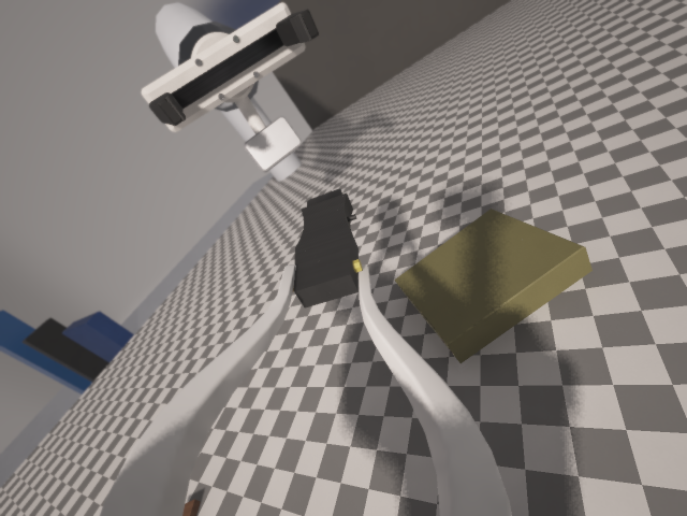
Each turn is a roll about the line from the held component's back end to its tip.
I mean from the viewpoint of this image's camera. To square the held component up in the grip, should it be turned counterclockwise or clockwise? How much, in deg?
20° clockwise
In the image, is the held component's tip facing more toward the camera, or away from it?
Away
